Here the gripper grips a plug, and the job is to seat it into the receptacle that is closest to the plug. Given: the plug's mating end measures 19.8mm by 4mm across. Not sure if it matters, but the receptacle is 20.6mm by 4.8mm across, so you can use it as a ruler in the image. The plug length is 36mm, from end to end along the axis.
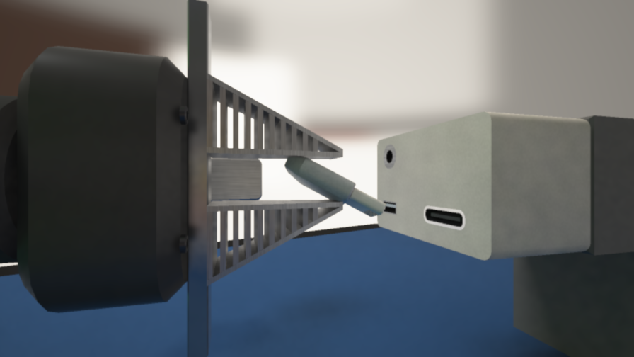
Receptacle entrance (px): (442, 217)
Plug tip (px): (378, 211)
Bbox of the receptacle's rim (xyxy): [425, 208, 462, 226]
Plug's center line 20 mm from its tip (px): (327, 184)
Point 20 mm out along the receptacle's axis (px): (394, 218)
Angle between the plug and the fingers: 34 degrees
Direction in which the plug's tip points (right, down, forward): [0.88, 0.47, -0.08]
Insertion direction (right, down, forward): [0.96, 0.00, 0.27]
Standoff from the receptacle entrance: 26.4 mm
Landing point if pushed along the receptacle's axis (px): (442, 209)

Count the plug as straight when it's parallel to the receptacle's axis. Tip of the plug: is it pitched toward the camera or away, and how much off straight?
Toward, 17°

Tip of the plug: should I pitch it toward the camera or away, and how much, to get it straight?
Away, 17°

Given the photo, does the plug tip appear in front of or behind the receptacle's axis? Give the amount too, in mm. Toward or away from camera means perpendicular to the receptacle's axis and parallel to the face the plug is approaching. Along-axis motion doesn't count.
0.4 mm in front

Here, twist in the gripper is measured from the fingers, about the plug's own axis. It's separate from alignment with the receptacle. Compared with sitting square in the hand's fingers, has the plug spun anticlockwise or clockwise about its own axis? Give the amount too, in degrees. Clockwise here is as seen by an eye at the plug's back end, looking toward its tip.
11 degrees anticlockwise

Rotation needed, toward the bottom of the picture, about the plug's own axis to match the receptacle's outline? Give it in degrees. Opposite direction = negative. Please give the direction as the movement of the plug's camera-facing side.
6

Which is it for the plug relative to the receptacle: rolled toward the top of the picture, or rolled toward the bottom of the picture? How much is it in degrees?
6 degrees up

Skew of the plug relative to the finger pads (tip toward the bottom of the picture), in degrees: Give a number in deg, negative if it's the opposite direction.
28

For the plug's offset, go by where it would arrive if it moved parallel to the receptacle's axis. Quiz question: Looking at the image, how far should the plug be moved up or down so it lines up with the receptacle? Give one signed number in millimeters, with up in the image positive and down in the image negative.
-2.8 mm

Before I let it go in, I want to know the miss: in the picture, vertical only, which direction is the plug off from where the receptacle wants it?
Up

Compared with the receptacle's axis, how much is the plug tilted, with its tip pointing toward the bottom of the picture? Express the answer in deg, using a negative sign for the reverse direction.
30

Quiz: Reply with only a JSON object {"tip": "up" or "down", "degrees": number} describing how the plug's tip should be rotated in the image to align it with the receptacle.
{"tip": "up", "degrees": 30}
